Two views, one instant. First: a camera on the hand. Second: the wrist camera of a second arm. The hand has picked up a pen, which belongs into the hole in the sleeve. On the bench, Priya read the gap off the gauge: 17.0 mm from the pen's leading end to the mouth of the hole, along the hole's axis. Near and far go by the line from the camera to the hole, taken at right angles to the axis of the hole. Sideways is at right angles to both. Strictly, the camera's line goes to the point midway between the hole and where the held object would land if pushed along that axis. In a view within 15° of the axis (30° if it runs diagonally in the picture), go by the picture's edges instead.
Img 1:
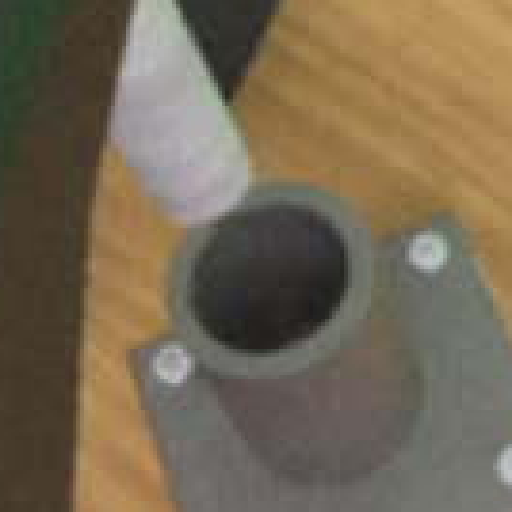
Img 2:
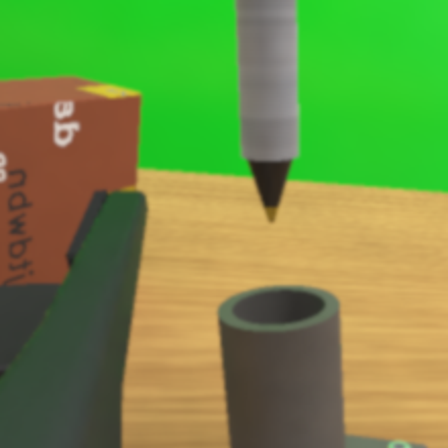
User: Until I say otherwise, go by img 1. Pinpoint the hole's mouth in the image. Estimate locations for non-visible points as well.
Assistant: (269, 276)

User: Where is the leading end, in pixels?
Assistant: (224, 221)

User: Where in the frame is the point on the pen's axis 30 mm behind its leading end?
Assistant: (156, 99)

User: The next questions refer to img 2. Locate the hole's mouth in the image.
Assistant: (278, 306)

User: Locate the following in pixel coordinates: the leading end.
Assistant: (271, 222)

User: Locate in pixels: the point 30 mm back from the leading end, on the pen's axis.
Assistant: (267, 51)

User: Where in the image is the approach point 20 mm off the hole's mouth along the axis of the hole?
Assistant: (272, 204)

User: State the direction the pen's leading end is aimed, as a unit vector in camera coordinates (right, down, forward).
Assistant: [0.00, 0.95, 0.31]

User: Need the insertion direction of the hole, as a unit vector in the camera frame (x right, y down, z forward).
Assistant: [0.04, 0.96, 0.29]

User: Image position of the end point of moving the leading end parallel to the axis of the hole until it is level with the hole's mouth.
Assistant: (277, 309)

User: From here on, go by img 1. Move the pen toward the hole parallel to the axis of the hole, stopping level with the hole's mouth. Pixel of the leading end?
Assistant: (257, 284)

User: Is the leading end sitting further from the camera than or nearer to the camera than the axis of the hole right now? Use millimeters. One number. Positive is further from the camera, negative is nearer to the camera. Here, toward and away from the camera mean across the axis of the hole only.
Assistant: -0.1

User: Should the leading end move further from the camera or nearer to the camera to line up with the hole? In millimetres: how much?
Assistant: Further, 0.1 mm

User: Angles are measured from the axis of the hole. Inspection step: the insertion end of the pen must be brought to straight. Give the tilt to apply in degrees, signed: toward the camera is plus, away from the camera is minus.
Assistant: 2°

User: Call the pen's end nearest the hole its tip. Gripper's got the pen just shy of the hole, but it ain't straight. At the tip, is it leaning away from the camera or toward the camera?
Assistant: Away
